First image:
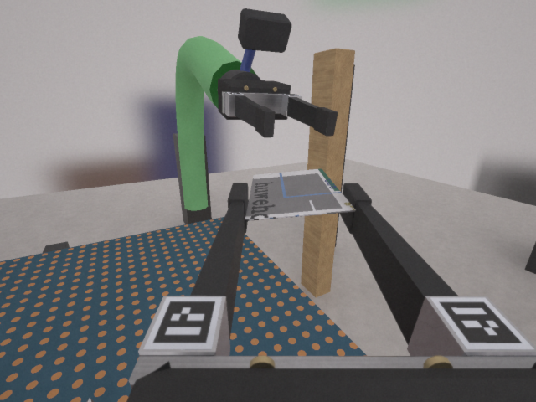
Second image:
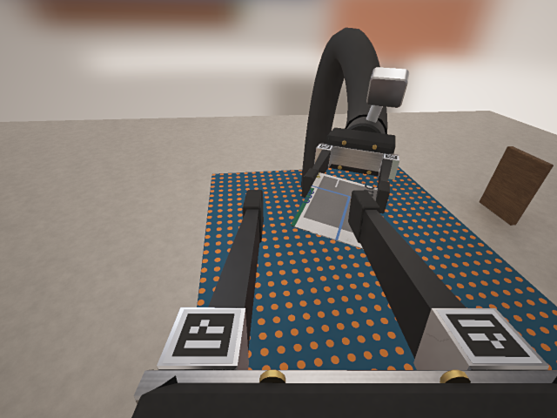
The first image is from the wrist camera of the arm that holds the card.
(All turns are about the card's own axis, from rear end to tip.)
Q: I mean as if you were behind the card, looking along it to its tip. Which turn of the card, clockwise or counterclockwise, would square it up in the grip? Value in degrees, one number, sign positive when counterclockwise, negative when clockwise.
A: -6
